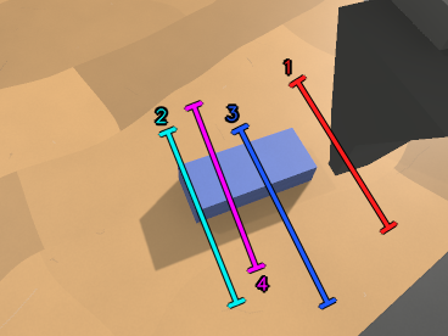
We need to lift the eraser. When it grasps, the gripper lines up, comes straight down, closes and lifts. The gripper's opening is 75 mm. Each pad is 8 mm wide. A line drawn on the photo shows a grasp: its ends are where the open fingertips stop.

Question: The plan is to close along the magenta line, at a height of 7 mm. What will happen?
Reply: It's held firmly, and lifts cleanly.
